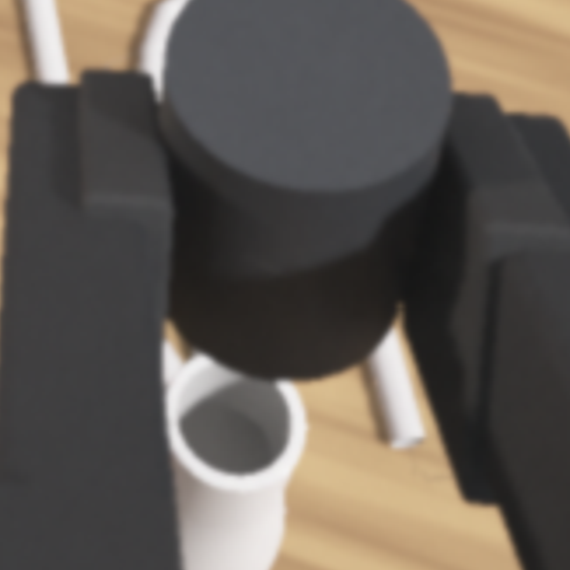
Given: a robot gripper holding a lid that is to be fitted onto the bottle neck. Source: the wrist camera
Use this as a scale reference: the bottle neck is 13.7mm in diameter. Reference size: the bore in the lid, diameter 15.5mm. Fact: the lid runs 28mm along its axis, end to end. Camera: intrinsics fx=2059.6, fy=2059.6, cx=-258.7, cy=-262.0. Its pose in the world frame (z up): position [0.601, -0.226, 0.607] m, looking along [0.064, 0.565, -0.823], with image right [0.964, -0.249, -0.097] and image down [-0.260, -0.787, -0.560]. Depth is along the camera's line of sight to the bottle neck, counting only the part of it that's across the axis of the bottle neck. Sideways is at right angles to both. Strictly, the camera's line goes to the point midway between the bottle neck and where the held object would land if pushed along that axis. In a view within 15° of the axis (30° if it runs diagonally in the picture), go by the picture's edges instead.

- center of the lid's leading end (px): (273, 269)
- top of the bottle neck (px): (233, 417)
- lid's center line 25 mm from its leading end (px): (302, 90)
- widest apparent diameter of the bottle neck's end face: 149 px
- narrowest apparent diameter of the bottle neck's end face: 133 px
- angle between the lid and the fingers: 55 degrees
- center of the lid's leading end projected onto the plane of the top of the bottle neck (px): (222, 424)
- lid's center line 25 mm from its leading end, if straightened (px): (314, 146)
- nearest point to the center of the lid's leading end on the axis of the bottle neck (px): (287, 262)
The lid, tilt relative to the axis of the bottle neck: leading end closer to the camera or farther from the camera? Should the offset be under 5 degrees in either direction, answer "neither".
closer
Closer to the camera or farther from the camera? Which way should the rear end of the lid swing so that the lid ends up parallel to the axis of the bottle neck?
closer
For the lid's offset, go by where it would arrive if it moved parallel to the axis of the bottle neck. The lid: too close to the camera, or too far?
Too close
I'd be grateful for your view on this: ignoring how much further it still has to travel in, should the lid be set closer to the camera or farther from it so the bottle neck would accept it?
farther
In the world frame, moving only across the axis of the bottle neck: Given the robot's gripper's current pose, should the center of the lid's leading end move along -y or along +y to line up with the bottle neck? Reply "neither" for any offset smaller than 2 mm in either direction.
neither
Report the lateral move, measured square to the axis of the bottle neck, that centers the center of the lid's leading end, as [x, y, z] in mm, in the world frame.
[1.3, 0.3, 0.0]
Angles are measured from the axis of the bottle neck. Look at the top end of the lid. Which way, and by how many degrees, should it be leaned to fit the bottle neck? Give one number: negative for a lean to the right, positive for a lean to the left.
-5°
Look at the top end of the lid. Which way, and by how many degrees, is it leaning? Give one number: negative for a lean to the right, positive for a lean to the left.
+5°
